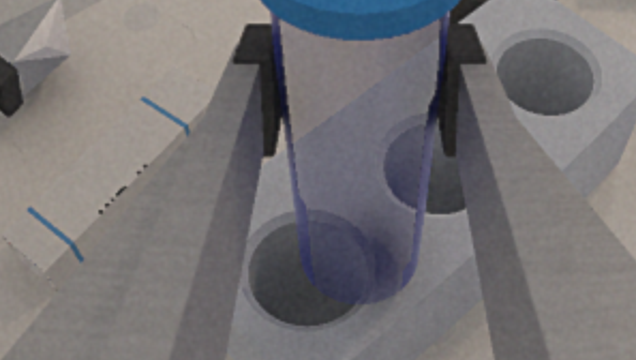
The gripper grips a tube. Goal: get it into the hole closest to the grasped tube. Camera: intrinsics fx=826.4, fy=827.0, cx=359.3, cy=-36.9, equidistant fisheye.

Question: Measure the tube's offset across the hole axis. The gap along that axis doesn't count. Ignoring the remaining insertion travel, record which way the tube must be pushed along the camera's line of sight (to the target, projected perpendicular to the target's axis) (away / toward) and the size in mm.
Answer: Toward, 1 mm
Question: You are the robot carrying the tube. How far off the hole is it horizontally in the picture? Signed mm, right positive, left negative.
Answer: +12 mm
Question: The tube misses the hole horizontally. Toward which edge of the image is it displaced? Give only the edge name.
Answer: right
